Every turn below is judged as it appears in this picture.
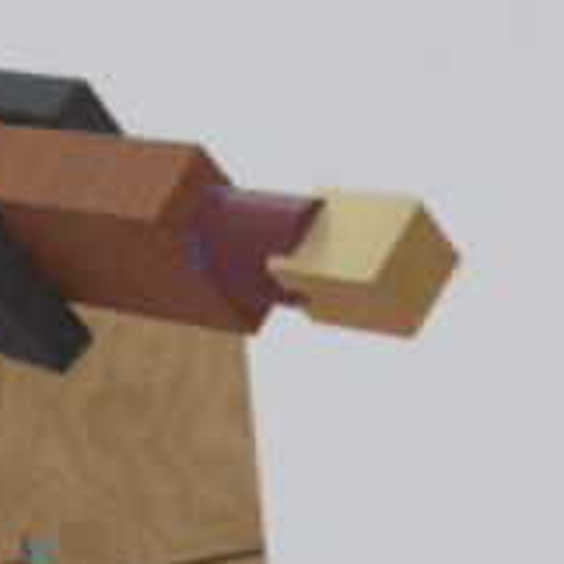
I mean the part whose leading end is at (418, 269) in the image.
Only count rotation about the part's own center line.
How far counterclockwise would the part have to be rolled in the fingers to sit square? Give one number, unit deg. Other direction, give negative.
-6
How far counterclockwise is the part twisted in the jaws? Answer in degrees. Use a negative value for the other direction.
6
